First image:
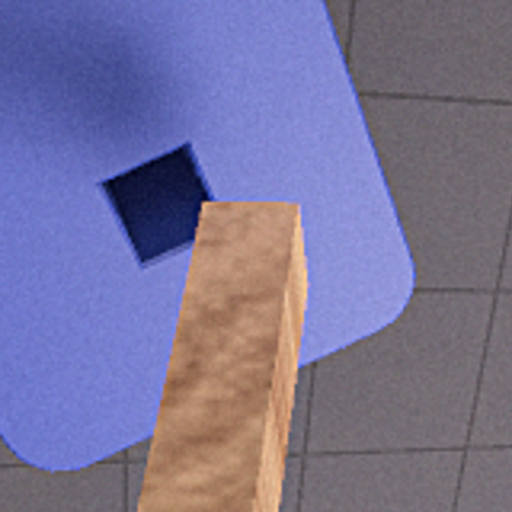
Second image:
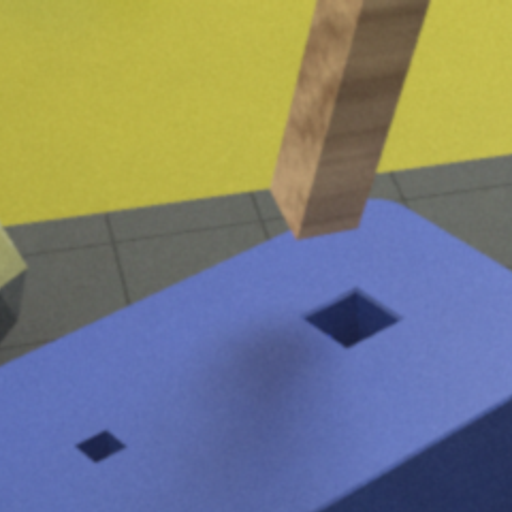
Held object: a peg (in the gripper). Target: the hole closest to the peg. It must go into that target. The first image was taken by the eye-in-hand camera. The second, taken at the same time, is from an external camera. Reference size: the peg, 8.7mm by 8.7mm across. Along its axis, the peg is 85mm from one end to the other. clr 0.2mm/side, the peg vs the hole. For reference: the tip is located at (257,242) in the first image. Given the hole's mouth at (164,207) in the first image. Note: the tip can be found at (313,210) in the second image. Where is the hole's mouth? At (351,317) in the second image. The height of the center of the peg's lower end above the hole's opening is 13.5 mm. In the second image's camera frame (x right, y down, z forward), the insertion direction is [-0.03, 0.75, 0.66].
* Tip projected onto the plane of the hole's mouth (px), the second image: (320,296)
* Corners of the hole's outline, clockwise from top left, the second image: (303,315), (356,289), (400,318), (347,346)
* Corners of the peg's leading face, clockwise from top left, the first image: (203,199), (298,200), (308,283), (217,282)
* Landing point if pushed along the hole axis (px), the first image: (223,180)
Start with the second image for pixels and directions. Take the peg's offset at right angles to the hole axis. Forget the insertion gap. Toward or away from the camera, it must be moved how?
Toward the camera
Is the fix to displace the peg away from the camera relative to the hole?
No
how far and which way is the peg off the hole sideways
3.9 mm left
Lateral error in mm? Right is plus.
-3.9 mm
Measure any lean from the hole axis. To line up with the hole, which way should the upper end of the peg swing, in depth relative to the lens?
Away from the lens
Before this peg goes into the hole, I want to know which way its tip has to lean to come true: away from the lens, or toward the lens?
Toward the lens
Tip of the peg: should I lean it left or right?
Right.
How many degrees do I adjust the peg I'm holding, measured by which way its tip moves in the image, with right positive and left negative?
13°
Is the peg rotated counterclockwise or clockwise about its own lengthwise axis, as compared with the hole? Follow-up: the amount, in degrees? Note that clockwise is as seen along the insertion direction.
15 deg clockwise
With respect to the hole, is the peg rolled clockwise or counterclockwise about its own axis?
Clockwise
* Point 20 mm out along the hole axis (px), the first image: (211,305)
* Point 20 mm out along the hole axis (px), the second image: (343,185)
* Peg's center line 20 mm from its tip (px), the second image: (344,102)
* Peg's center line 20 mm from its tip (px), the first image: (233,379)
